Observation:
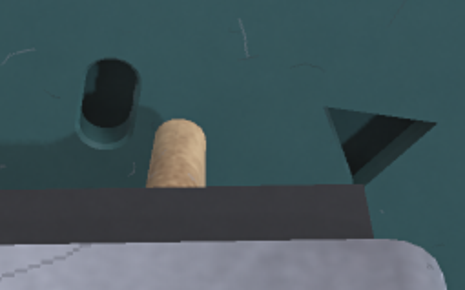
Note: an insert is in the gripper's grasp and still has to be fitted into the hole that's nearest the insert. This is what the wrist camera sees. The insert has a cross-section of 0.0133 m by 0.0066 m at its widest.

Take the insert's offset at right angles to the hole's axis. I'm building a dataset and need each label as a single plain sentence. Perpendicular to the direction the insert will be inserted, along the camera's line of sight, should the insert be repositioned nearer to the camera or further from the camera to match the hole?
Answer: It should be repositioned nearer to the camera.

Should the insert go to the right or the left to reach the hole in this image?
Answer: The left

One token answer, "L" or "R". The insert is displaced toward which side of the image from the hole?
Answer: R

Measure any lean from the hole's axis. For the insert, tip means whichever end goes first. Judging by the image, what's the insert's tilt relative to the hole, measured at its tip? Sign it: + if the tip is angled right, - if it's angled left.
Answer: 5°

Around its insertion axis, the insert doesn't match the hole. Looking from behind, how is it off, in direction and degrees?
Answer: Counter-clockwise by 10°

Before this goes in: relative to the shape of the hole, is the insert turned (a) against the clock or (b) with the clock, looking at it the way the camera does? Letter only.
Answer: a

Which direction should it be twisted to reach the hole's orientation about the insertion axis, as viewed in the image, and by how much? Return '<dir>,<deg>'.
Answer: clockwise,10
